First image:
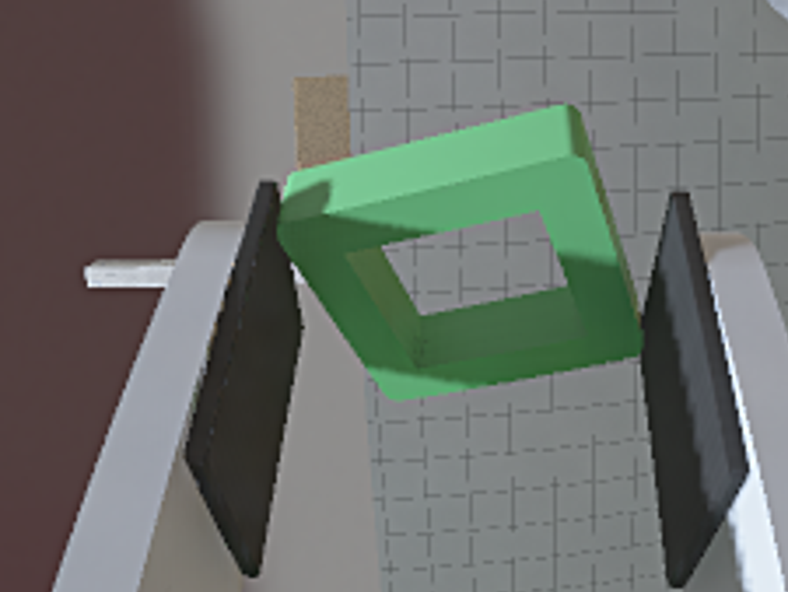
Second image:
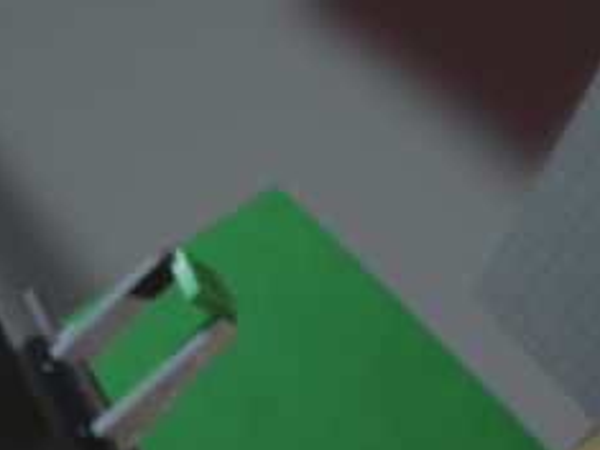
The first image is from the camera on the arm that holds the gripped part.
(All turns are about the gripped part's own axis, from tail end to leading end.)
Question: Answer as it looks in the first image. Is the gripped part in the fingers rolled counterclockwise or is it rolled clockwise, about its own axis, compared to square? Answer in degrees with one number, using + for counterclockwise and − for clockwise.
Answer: 20
